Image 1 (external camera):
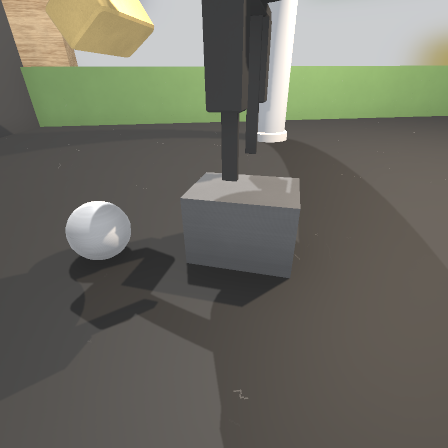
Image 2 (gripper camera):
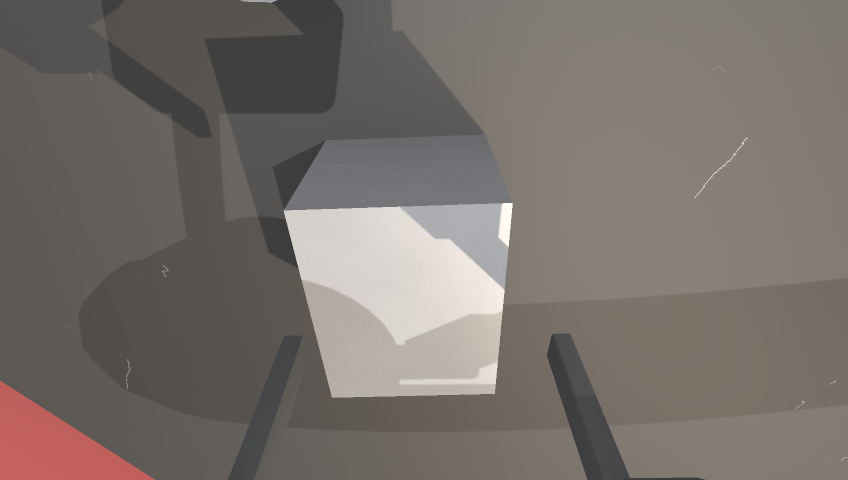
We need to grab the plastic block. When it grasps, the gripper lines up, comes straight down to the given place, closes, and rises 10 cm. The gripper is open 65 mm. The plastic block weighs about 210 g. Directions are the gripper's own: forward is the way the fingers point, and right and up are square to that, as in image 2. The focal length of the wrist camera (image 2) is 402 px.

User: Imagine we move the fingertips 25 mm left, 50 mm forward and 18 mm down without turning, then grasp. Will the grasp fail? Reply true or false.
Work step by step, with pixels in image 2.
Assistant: Open fingertips: [281, 281] and [445, 280]
Their height above the table: 17 mm
Way in: a finger hits the plastic block at [464, 357].
Answer: true
